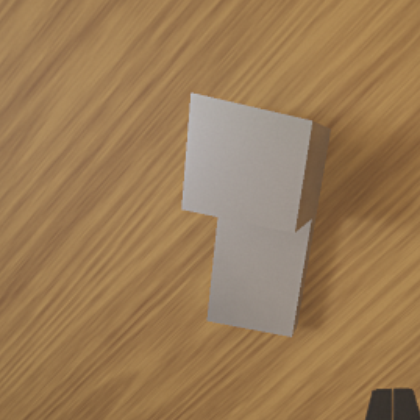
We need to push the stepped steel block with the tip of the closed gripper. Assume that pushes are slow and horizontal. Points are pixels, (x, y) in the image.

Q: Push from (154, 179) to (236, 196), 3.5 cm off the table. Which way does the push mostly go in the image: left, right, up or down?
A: right

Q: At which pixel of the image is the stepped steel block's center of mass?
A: (263, 197)

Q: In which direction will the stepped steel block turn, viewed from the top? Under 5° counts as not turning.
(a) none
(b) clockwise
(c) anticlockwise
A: a
